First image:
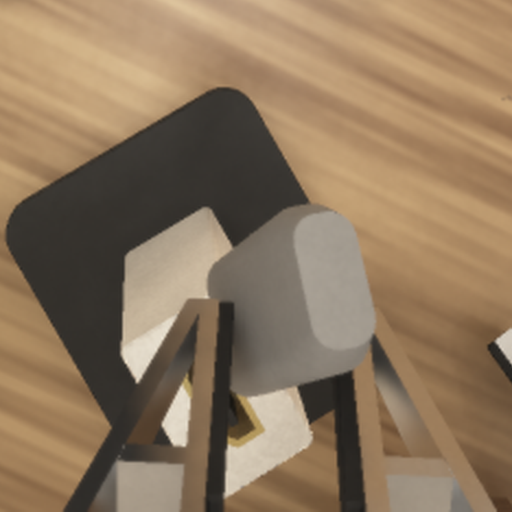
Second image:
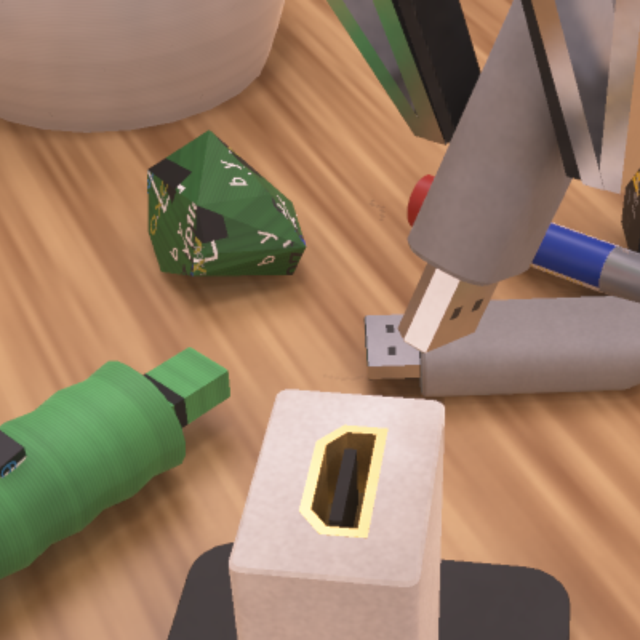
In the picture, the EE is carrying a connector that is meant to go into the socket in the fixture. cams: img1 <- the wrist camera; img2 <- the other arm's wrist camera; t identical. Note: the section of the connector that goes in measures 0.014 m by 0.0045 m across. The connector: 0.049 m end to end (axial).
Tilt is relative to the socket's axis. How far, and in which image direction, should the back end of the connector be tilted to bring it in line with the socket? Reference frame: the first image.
14° to the left
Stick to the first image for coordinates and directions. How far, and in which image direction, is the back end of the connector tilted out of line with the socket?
14° to the right
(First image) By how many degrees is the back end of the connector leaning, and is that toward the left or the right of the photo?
14°, toward the right.
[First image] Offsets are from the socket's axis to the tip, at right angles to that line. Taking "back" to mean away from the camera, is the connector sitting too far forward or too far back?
too far forward
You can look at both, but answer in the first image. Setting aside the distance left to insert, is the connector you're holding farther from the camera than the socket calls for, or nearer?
Nearer
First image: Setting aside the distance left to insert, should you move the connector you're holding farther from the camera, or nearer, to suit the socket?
Farther
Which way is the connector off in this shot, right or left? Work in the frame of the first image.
It's off to the right.
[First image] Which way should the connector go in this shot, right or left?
It should go left.
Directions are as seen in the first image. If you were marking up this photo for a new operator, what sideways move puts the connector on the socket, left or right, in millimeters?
Left, 4 mm
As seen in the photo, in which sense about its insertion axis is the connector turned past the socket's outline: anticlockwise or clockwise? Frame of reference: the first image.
clockwise
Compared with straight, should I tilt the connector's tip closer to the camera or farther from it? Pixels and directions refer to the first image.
Closer to the camera.
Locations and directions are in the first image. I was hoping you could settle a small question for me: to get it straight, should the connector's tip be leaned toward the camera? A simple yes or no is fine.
Yes
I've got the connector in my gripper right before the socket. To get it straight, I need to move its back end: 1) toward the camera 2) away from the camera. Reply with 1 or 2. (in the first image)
2
